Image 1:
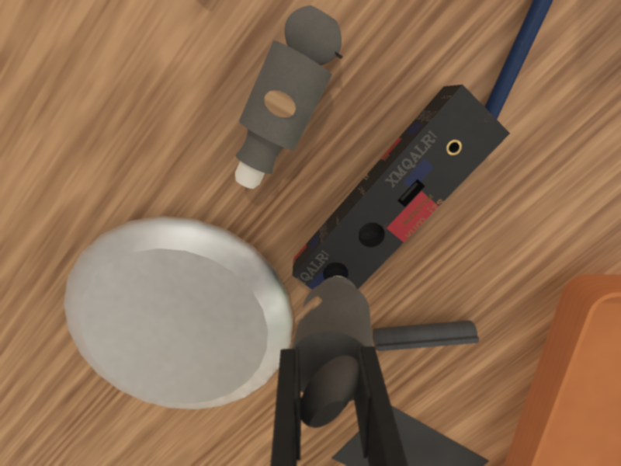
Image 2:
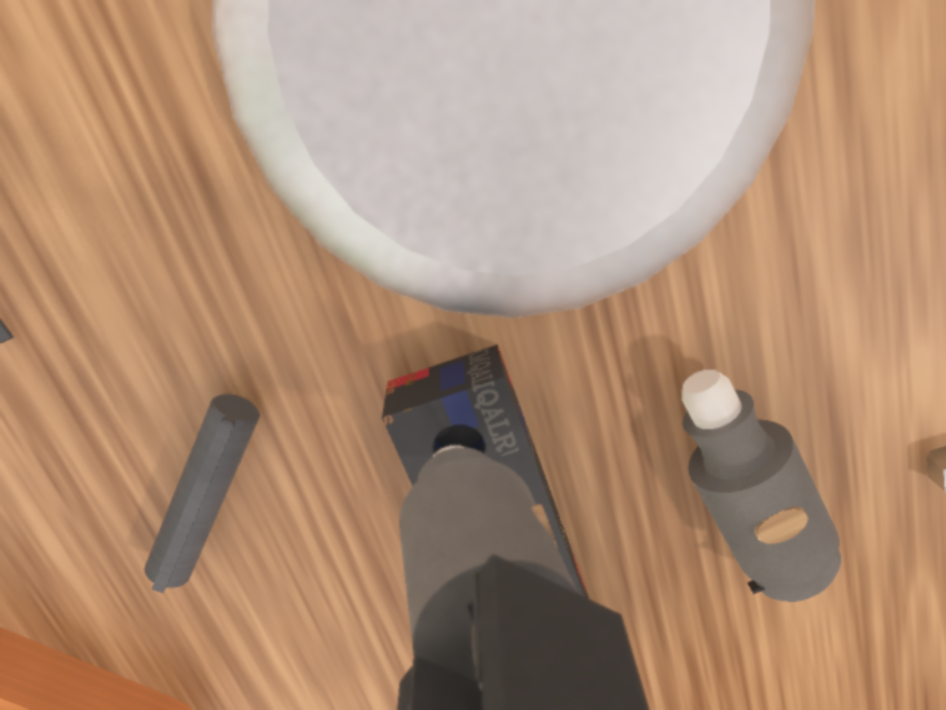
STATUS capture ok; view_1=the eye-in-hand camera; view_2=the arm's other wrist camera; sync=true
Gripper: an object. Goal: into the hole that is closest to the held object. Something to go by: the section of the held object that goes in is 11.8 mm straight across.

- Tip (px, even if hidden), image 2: (452, 464)

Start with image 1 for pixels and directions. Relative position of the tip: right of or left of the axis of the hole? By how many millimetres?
0 mm

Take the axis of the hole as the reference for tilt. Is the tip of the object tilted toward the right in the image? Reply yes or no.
yes

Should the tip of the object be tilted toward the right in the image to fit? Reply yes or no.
no

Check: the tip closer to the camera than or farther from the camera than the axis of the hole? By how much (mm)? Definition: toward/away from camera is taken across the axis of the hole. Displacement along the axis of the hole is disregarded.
2 mm farther
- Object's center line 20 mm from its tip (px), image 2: (465, 510)
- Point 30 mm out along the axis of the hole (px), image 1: (342, 309)
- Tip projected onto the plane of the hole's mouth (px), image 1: (336, 277)
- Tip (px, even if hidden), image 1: (338, 285)
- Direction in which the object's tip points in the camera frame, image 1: [0.12, -0.30, 0.95]
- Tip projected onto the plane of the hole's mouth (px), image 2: (451, 447)
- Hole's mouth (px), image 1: (335, 274)

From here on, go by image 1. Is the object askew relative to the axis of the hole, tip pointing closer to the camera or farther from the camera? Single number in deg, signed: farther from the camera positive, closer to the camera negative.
4

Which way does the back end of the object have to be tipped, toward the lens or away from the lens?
Away from the lens

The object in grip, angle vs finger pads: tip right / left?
Right
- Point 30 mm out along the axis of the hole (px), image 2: (462, 527)
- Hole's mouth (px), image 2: (459, 448)
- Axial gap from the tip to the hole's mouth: 8 mm
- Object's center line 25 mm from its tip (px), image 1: (335, 313)

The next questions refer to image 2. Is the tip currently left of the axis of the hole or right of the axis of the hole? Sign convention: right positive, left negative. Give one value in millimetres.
-2
